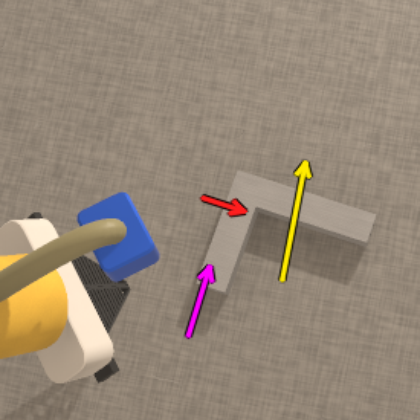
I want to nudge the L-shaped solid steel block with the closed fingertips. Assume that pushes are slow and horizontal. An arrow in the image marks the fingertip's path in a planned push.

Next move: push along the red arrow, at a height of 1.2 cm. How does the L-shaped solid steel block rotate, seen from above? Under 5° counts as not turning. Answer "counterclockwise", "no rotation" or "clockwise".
no rotation
